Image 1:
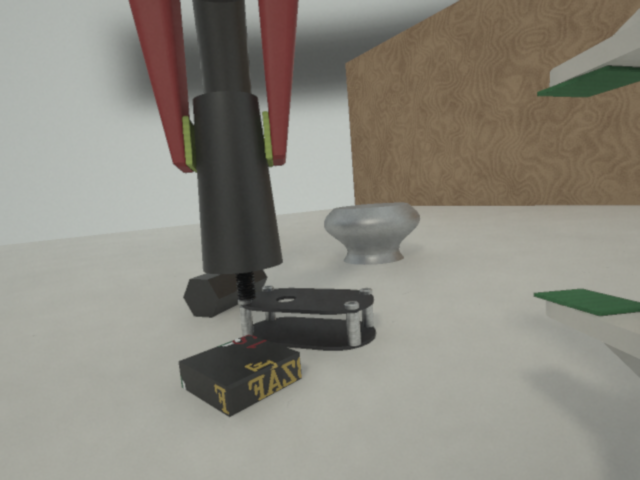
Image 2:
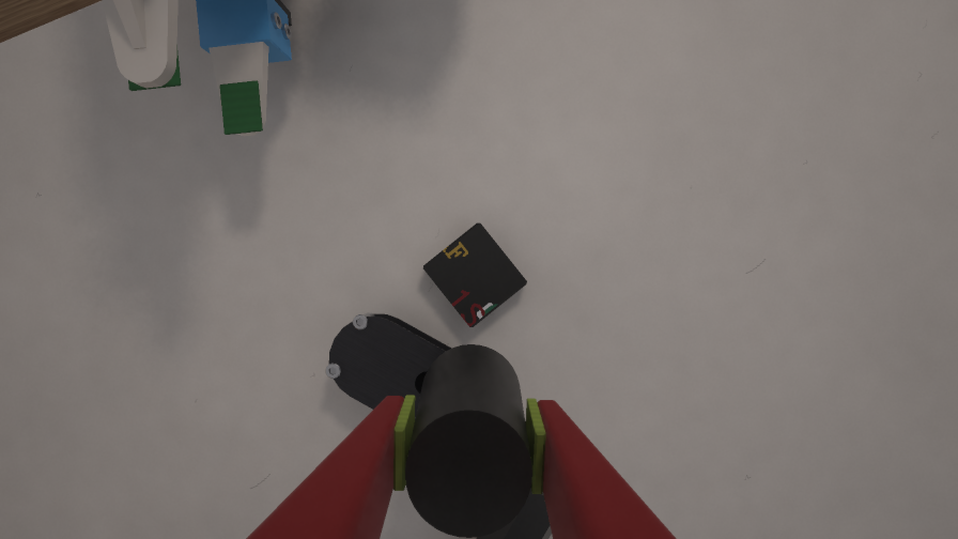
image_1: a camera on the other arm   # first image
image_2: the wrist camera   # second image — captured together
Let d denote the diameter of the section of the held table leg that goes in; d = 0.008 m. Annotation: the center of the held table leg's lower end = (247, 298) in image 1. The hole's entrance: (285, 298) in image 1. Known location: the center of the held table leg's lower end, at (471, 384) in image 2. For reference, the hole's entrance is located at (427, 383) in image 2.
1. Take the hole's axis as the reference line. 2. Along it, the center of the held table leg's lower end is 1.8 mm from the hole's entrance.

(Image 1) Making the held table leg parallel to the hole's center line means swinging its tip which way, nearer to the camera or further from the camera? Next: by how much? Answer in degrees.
1° further
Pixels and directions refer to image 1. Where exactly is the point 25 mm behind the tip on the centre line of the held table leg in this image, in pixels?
(240, 240)
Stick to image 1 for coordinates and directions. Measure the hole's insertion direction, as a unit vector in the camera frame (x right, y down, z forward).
[0.08, 0.99, 0.13]
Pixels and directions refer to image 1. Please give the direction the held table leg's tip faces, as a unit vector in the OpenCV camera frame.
[0.08, 0.99, 0.12]
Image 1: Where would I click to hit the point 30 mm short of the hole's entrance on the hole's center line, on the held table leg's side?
(279, 228)
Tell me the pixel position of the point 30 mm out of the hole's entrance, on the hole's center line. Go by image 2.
(417, 403)
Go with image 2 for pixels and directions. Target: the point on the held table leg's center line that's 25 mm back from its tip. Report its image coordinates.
(470, 402)
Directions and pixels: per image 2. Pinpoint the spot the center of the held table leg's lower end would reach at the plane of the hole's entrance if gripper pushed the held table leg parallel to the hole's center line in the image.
(471, 383)
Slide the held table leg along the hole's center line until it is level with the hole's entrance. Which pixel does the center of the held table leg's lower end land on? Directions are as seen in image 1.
(247, 302)
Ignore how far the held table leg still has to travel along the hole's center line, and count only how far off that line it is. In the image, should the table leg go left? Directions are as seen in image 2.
Yes
